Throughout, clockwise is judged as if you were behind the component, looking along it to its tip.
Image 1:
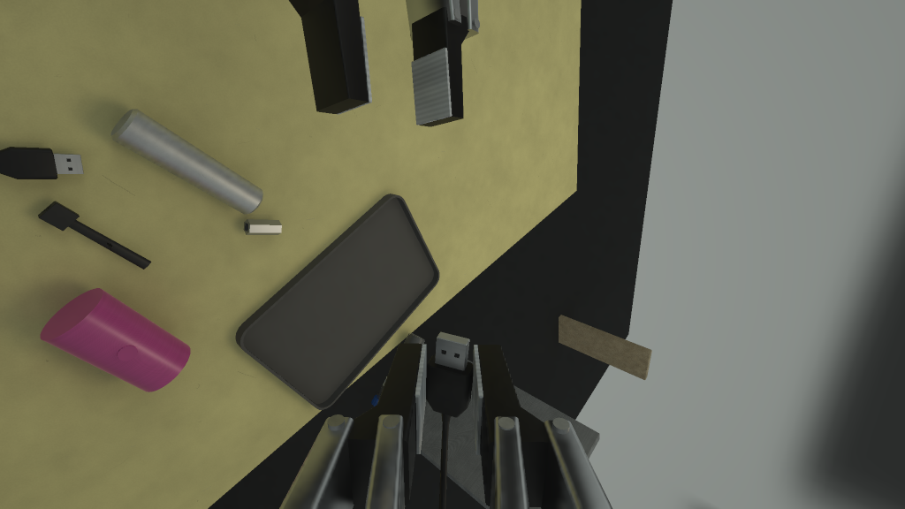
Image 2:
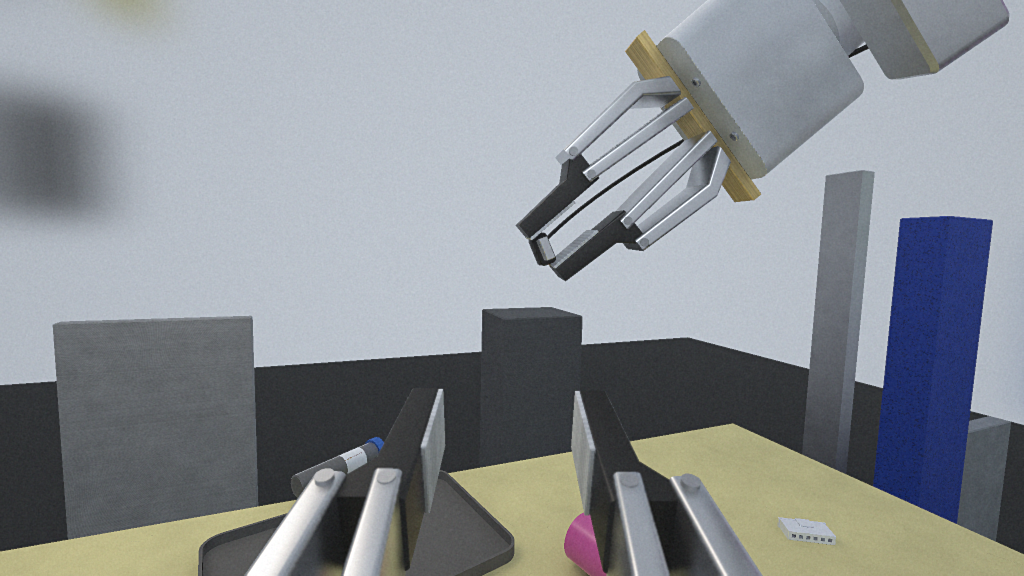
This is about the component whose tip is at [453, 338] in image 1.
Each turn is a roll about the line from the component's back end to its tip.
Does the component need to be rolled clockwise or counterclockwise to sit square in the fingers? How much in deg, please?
18° clockwise
